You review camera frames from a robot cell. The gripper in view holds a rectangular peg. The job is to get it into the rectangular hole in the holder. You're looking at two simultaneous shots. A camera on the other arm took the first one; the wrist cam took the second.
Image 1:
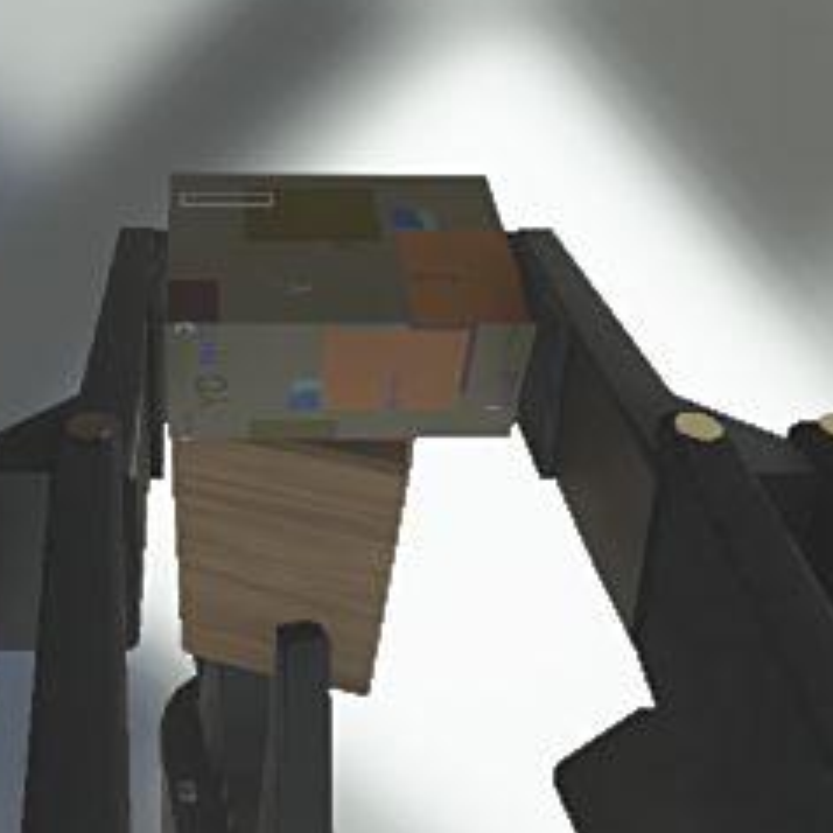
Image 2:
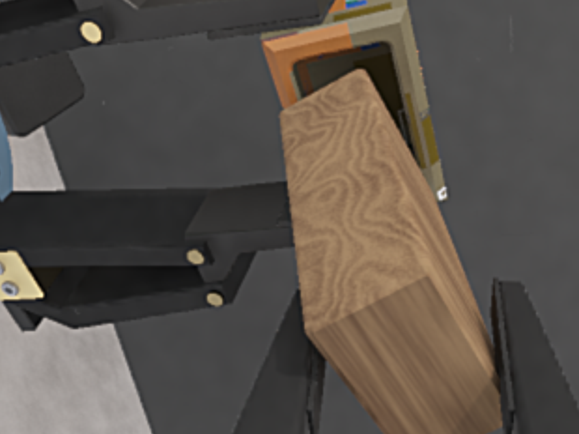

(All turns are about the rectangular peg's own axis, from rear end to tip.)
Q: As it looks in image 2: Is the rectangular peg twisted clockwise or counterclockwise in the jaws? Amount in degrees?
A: 26° counterclockwise
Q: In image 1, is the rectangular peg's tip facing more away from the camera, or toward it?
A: toward
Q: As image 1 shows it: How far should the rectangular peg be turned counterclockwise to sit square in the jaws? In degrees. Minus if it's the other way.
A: 26
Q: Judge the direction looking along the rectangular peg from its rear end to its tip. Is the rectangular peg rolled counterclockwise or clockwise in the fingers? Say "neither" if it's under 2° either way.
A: counterclockwise
